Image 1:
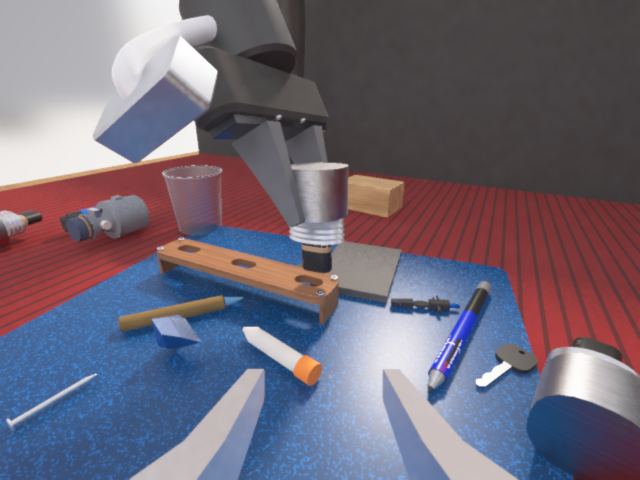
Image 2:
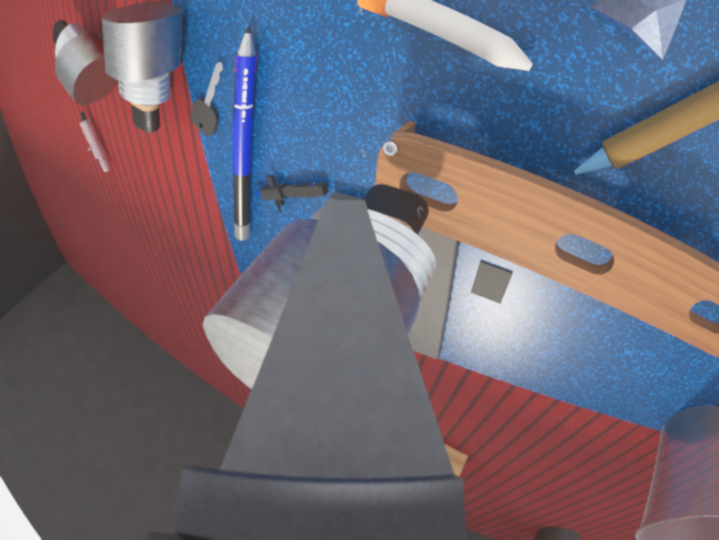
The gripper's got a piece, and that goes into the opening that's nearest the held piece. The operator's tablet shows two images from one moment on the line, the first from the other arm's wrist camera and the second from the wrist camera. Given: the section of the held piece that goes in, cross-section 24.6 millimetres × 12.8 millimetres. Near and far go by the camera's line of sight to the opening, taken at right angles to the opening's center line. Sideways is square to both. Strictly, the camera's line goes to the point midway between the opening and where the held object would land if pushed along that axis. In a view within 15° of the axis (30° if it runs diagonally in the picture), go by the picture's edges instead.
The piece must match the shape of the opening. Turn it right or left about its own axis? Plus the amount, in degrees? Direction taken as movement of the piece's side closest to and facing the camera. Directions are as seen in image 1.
0°
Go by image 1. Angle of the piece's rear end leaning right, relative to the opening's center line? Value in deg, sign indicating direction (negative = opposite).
-2
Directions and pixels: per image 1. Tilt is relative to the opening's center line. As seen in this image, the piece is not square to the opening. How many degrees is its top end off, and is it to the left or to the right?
2 degrees, to the left
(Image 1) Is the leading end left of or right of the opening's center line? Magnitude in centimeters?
Right, 0.68 cm
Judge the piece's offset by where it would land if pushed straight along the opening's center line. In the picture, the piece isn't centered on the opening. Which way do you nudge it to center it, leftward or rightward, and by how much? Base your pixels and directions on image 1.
Leftward, 6.8 mm
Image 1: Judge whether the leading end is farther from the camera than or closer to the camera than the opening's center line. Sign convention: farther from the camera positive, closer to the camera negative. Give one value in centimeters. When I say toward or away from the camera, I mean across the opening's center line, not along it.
-0.25
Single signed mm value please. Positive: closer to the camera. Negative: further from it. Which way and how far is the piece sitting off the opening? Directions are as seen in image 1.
2.5
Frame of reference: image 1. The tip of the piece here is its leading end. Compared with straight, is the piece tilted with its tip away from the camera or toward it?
It's tilted with its tip toward the camera.
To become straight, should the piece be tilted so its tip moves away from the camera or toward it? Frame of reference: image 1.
It should be tilted so its tip moves away from the camera.
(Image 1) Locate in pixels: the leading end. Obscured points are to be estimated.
(317, 269)
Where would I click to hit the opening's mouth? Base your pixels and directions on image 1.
(308, 280)
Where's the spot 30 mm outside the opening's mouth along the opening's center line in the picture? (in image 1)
(308, 247)
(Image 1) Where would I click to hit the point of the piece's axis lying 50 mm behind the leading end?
(315, 207)
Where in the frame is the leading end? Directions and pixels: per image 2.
(398, 201)
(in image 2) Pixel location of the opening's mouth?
(428, 191)
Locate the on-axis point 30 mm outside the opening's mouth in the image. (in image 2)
(396, 232)
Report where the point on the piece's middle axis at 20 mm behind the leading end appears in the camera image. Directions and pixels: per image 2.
(377, 233)
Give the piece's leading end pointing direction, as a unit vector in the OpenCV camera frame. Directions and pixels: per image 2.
[0.43, -0.66, 0.62]
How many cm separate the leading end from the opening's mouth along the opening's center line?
1.20 cm
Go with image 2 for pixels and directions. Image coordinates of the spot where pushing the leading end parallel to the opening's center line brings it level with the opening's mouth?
(411, 188)
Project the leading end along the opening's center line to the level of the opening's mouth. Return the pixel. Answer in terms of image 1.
(316, 282)
